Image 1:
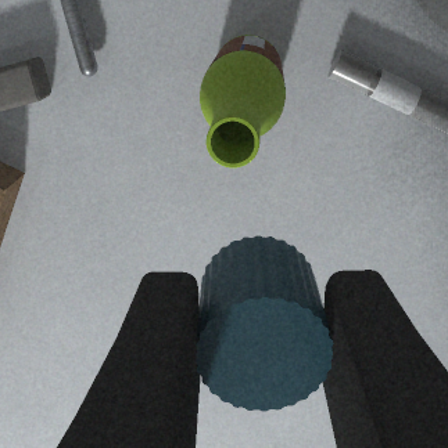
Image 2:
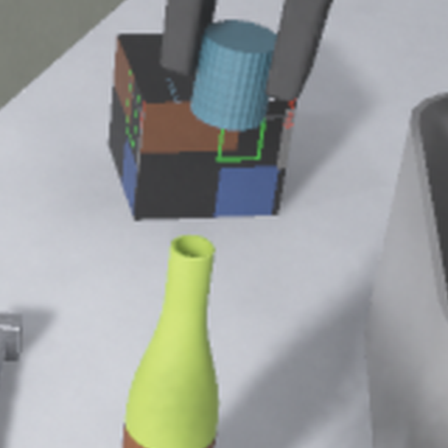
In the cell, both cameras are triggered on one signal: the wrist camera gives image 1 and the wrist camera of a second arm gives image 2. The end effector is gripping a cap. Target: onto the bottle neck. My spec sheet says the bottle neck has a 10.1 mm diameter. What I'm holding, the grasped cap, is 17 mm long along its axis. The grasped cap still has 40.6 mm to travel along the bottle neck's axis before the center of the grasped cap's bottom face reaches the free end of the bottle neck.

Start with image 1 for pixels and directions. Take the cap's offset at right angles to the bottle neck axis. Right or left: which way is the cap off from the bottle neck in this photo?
It's off to the right.
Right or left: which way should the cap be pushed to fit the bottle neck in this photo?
It should be pushed to the left.
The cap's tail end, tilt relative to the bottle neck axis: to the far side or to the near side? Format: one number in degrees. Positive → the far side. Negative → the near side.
-1
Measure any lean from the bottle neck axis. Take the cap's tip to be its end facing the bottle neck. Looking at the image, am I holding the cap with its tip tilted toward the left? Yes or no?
Yes
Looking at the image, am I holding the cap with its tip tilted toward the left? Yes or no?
Yes
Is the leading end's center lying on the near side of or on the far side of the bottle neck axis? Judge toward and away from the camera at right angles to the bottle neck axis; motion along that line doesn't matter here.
Far side
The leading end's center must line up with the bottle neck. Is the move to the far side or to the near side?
Near side
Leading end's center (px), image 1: (258, 287)
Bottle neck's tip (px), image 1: (232, 142)
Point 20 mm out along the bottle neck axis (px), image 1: (226, 175)
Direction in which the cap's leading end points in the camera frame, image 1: [-0.03, -0.20, 0.98]
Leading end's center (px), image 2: (227, 111)
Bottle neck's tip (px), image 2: (192, 246)
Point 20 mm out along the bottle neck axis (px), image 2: (202, 171)
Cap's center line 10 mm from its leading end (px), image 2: (236, 67)
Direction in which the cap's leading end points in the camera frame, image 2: [-0.08, 0.85, 0.52]
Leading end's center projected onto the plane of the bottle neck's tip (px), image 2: (206, 274)
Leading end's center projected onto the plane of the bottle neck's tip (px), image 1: (261, 188)
